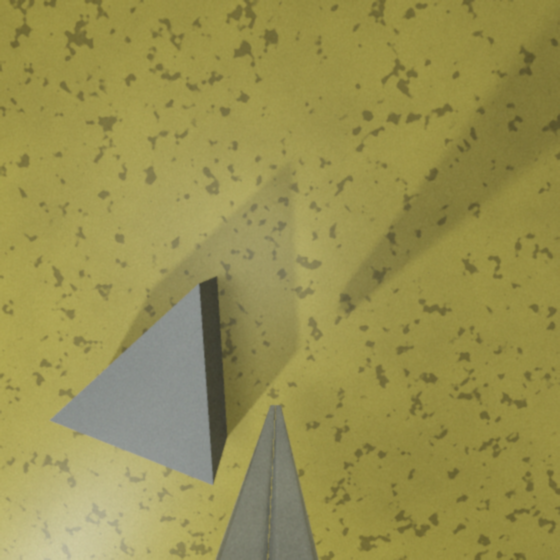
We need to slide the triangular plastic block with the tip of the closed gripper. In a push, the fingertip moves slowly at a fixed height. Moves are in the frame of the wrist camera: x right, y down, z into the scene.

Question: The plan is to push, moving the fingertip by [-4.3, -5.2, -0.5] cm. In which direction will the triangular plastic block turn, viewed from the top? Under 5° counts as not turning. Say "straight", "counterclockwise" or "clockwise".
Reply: counterclockwise

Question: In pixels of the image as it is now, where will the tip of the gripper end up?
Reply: [163, 281]
